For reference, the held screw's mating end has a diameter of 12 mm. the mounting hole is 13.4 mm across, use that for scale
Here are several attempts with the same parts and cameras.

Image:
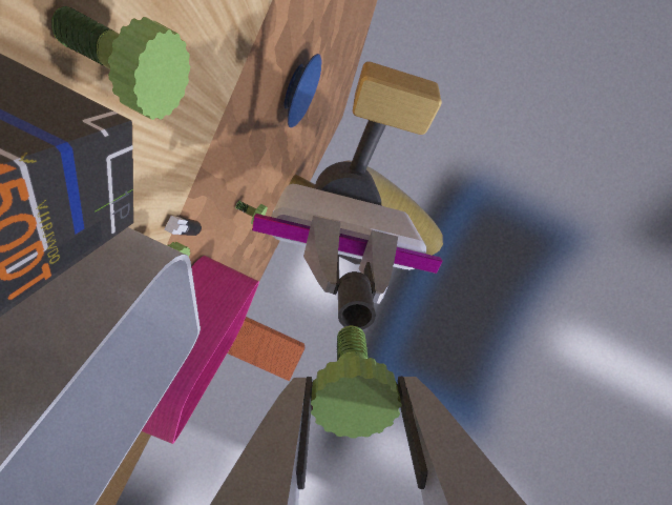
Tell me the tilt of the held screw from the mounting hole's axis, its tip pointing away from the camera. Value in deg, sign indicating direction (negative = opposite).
3
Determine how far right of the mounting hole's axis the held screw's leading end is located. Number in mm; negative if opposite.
-3.2
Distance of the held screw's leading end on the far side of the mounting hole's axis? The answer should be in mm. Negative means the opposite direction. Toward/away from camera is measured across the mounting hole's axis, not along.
0.9
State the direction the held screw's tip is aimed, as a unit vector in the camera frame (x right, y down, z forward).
[0.00, -0.43, 0.90]

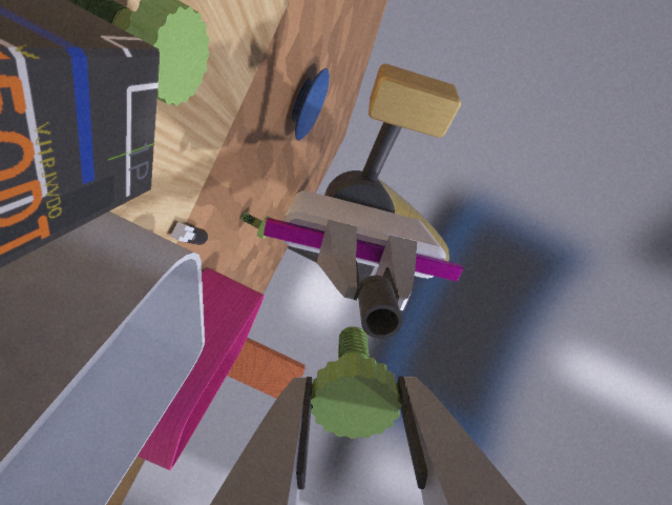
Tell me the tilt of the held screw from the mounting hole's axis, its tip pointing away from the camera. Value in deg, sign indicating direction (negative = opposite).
0
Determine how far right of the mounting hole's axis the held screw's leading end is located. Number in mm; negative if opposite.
-12.8
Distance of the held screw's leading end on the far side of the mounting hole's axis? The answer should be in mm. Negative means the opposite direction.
5.4
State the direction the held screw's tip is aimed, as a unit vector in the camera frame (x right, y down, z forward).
[0.02, -0.42, 0.91]

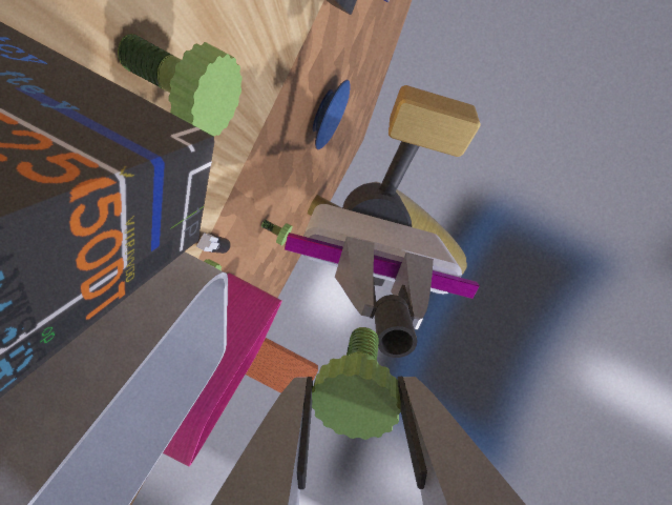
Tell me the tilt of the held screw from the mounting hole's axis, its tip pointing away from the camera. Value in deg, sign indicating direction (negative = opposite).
1
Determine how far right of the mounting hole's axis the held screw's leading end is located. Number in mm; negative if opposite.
-13.3
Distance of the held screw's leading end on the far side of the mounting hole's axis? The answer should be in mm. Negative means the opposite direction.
-5.7
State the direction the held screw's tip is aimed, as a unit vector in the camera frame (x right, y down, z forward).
[0.18, -0.41, 0.90]

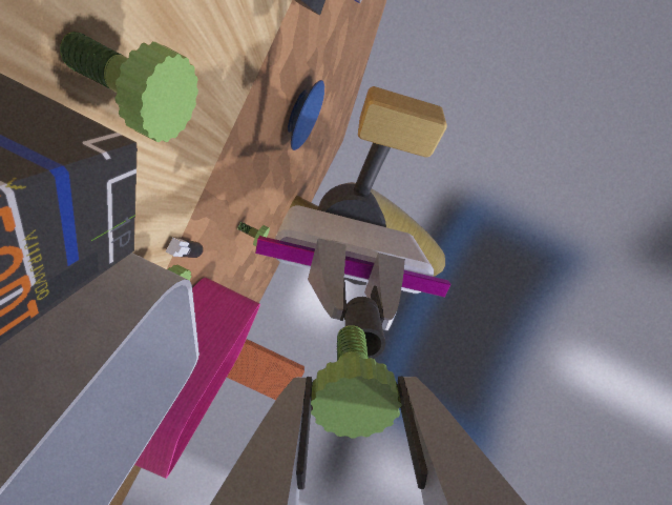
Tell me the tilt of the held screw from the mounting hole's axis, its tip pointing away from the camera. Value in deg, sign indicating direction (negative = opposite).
-1
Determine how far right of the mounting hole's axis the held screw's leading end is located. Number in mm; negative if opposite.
-5.8
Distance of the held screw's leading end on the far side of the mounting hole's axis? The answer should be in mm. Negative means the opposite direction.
-5.5
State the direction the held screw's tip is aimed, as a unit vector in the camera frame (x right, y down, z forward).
[0.00, -0.43, 0.90]

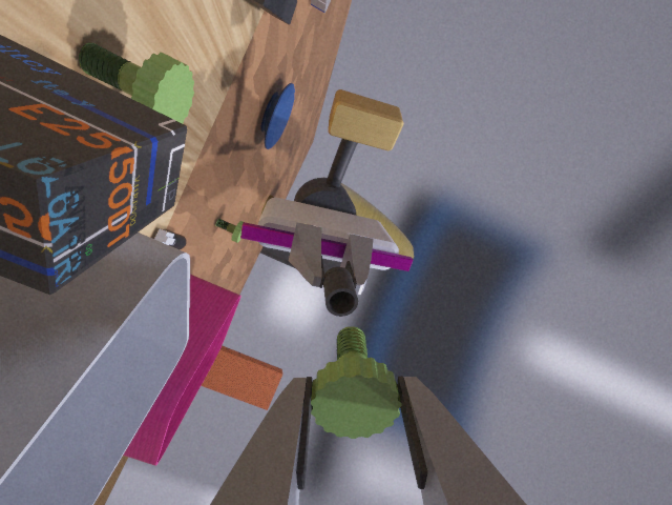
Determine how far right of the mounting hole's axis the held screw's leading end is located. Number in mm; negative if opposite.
0.7
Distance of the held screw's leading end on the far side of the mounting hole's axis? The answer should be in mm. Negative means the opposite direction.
-2.9
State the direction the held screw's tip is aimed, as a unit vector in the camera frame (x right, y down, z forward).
[0.00, -0.41, 0.91]

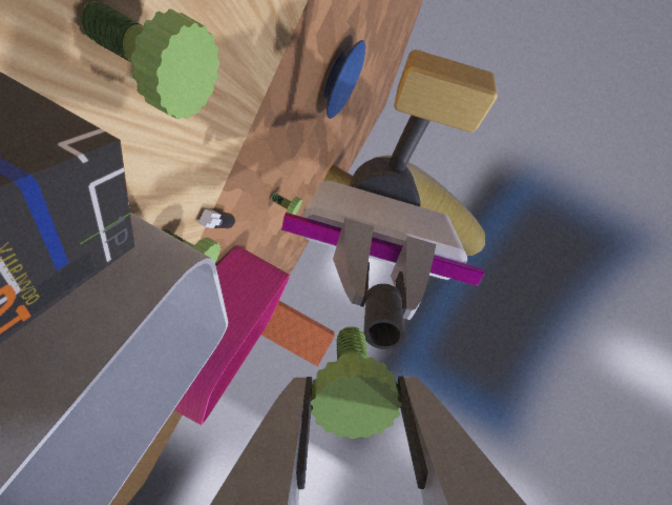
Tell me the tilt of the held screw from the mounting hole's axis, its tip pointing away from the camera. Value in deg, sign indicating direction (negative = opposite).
6
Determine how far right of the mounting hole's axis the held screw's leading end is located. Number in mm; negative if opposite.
-13.5
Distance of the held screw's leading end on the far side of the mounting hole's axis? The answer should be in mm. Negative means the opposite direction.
1.8
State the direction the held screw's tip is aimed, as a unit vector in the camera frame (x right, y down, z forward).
[0.00, -0.41, 0.91]

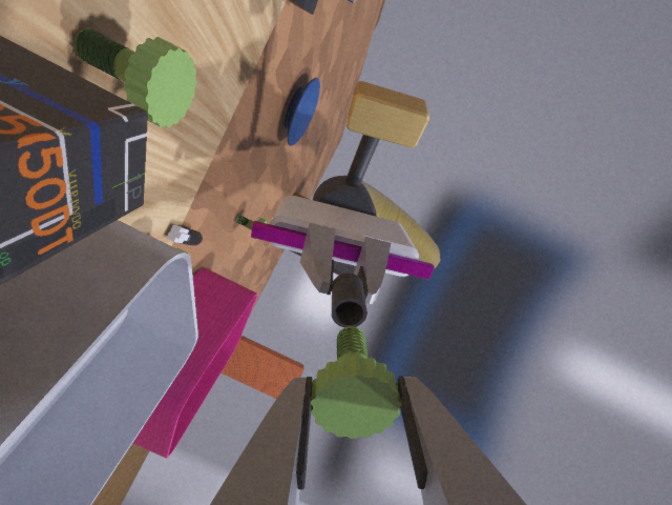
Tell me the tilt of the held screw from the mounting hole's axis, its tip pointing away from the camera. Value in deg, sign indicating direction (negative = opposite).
0
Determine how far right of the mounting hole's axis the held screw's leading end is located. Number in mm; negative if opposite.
0.0
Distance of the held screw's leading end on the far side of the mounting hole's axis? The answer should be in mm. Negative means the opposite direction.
0.0
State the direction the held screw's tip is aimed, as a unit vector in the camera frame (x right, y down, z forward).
[0.00, -0.41, 0.91]

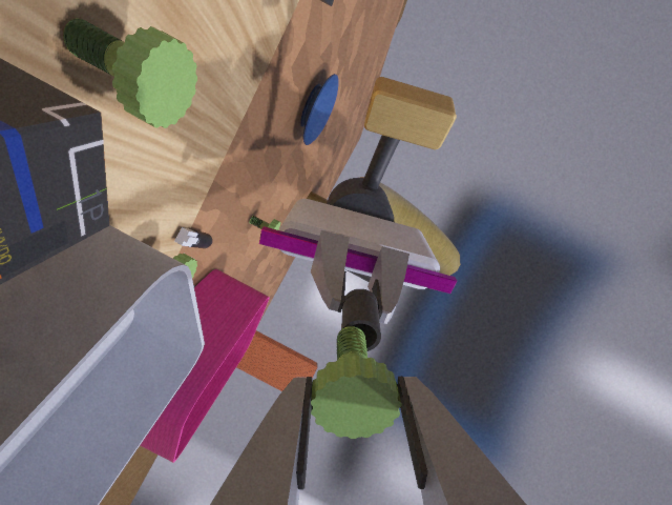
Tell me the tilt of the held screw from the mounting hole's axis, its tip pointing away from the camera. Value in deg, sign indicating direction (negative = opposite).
0
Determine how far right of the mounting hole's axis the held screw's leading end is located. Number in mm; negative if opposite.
-4.2
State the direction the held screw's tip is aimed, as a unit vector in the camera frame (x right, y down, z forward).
[0.00, -0.41, 0.91]
